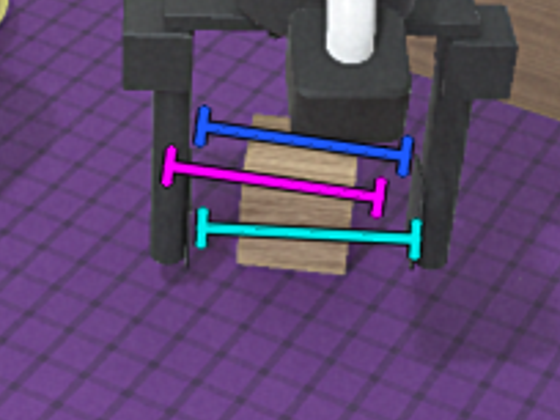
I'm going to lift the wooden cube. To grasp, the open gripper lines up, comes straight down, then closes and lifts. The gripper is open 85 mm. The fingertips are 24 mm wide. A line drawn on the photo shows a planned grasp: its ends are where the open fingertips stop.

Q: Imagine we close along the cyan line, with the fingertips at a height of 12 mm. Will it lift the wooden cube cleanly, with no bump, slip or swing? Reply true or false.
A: true
